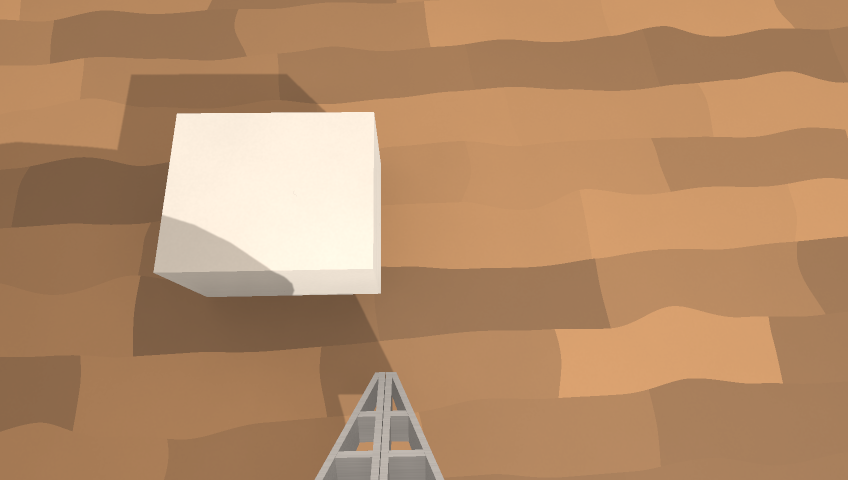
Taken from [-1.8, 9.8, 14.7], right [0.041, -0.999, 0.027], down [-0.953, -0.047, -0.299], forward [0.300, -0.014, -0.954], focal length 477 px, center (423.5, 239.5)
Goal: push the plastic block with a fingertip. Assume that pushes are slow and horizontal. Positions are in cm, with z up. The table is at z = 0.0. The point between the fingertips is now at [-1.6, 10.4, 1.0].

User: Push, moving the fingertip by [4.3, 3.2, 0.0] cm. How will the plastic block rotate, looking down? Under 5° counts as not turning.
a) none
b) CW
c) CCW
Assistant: a

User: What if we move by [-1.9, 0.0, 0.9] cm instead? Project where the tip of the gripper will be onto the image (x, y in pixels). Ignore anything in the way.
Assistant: [379, 462]
